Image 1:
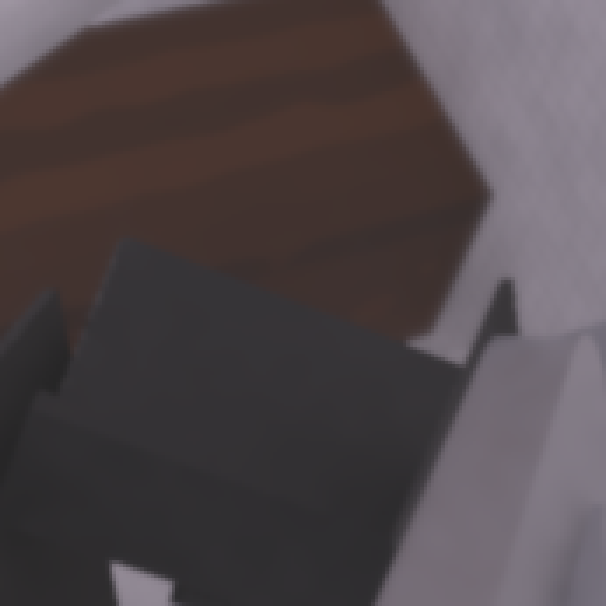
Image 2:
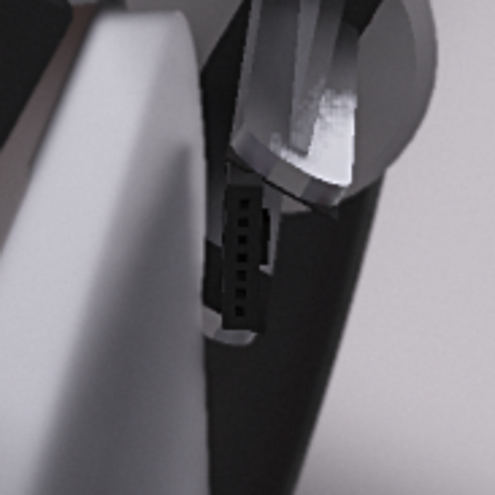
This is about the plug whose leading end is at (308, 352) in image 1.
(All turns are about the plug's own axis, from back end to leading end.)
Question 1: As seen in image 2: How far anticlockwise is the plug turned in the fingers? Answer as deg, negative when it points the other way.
+28
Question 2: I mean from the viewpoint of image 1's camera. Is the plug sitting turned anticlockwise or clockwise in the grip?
Clockwise
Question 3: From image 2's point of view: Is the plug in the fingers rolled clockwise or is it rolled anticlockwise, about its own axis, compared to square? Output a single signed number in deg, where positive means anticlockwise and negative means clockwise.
+28
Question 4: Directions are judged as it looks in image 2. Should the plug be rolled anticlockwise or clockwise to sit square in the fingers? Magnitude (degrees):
28° clockwise
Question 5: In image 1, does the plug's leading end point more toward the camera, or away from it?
Away
